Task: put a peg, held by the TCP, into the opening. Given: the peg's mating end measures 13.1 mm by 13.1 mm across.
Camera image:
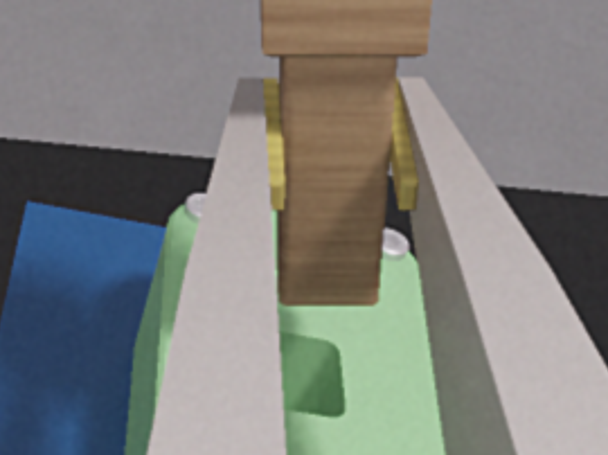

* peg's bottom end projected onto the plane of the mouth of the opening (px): (291, 369)
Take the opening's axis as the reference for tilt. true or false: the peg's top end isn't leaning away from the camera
true
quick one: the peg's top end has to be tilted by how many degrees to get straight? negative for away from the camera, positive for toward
-4.6°
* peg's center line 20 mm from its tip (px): (331, 148)
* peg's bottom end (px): (325, 272)
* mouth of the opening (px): (291, 370)
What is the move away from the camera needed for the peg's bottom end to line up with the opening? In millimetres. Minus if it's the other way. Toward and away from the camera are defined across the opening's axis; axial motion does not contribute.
-0.3
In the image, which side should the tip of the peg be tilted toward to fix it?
Left
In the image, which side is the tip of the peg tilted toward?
Right
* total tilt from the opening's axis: 13.6 degrees
